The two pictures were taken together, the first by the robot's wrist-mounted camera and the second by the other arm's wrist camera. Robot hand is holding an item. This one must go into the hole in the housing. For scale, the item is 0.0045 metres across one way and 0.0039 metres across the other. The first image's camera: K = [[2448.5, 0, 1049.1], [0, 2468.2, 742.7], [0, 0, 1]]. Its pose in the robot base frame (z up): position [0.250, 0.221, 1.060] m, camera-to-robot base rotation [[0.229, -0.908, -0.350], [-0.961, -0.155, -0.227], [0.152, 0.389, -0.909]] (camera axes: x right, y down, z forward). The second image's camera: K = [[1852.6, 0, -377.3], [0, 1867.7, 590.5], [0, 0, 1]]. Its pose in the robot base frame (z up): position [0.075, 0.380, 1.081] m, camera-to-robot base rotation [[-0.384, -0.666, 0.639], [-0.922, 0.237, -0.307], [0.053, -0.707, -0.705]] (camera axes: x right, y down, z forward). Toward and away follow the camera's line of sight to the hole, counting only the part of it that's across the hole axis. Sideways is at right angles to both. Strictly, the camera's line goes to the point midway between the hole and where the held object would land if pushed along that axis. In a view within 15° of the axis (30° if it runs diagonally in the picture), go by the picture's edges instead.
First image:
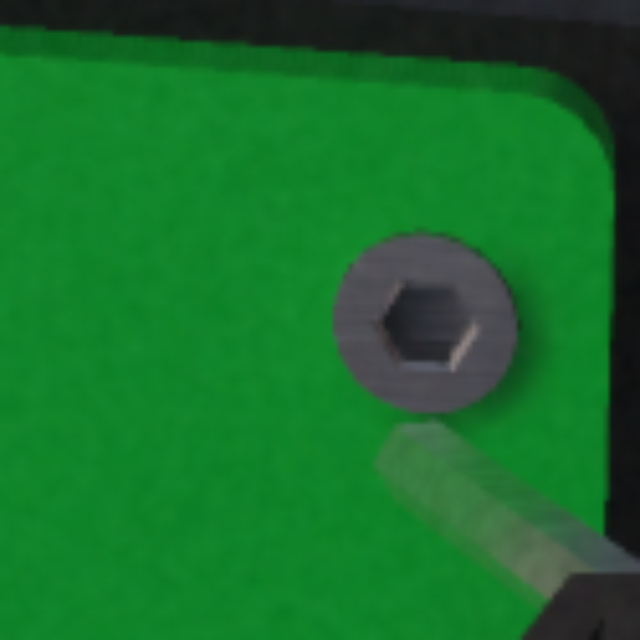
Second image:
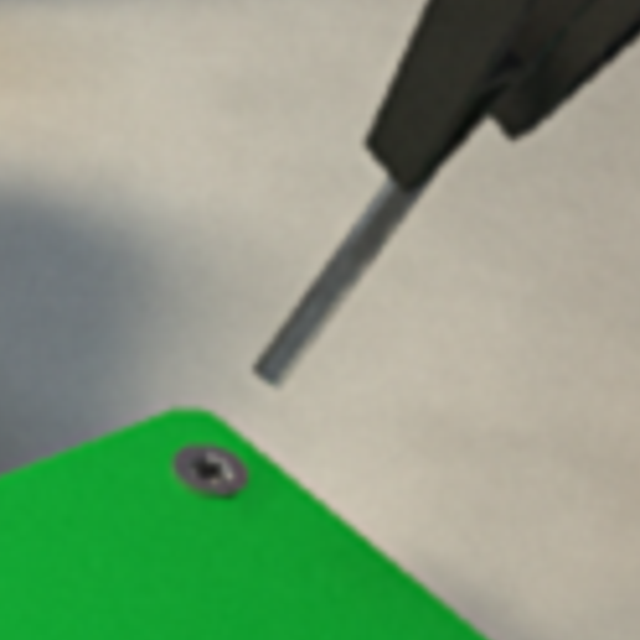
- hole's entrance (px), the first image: (425, 326)
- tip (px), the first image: (414, 459)
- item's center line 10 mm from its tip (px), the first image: (497, 520)
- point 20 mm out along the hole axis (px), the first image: (392, 424)
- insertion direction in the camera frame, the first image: [-0.15, -0.39, 0.91]
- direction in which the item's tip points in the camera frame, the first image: [-0.58, -0.37, 0.73]
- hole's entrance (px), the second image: (210, 468)
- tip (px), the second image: (265, 379)
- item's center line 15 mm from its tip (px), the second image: (338, 278)
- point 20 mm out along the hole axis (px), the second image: (254, 348)
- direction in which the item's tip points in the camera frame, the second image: [-0.44, 0.77, 0.46]
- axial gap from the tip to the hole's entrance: 17 mm
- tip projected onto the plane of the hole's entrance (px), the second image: (228, 478)
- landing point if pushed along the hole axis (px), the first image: (439, 374)
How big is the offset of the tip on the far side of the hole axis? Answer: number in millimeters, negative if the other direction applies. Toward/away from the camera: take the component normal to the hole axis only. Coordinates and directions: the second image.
-1
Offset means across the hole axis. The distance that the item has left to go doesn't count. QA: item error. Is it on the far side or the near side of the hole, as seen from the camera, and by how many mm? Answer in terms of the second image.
Near side, 1 mm
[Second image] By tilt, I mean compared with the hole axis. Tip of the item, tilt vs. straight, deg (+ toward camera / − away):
22.5°
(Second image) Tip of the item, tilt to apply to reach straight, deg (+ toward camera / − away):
-22.5°
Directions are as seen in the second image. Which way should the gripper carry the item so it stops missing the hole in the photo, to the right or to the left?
It should carry it to the left.
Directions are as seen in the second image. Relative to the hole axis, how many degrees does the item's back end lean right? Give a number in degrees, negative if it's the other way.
15.1
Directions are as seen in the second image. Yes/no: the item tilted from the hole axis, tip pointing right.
no
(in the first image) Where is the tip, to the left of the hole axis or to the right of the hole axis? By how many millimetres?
0 mm
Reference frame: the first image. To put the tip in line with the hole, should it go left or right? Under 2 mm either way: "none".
none
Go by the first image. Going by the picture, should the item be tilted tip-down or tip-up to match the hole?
tip-down
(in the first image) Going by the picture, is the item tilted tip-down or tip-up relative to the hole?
tip-up
